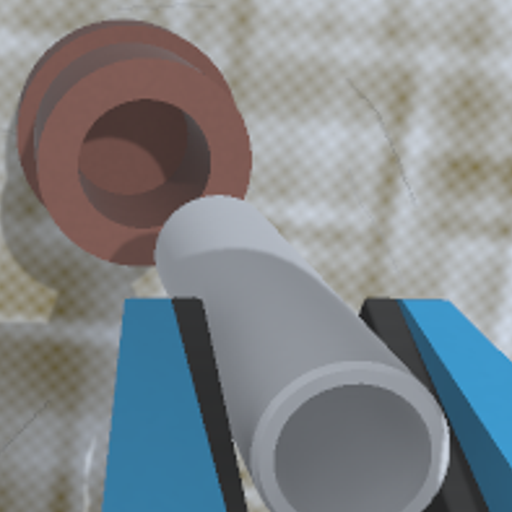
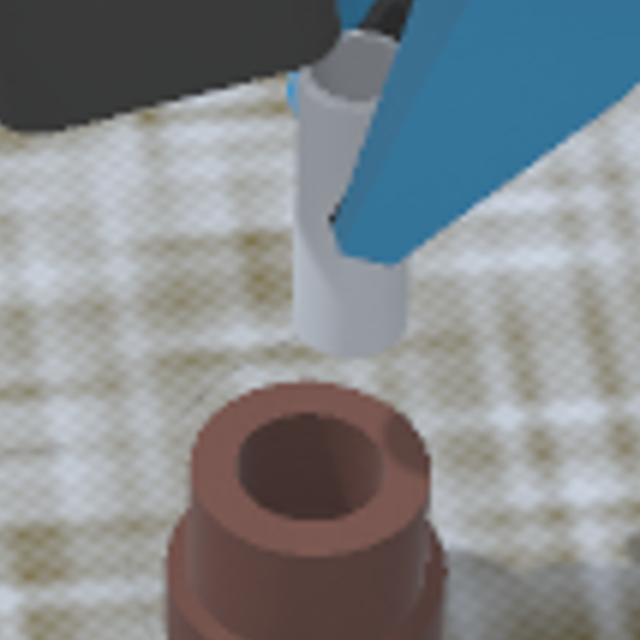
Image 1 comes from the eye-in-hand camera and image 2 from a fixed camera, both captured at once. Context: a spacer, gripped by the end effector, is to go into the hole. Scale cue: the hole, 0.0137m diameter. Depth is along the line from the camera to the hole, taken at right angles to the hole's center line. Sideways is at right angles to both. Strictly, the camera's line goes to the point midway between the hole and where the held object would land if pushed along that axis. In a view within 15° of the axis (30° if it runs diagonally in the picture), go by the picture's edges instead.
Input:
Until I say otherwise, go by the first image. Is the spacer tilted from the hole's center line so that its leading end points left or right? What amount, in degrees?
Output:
1° left
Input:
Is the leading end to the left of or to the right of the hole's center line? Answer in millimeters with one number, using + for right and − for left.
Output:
+1
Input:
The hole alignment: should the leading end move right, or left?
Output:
left
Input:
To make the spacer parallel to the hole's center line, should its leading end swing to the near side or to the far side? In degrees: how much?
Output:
0°
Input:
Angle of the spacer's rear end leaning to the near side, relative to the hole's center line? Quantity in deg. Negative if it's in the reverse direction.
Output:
0
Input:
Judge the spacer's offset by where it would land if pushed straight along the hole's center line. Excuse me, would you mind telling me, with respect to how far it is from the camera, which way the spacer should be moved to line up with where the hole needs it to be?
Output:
Nearer the camera
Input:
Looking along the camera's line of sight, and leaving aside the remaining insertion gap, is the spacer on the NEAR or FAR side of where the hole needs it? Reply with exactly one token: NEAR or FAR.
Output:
FAR
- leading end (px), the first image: (215, 254)
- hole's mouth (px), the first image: (144, 164)
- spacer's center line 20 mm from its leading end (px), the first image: (289, 363)
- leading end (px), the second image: (349, 317)
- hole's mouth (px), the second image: (310, 467)
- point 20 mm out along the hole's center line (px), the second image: (317, 311)
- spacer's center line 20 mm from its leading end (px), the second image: (355, 155)
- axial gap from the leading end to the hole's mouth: 14 mm
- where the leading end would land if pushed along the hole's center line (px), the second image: (344, 428)
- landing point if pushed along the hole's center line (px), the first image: (183, 204)
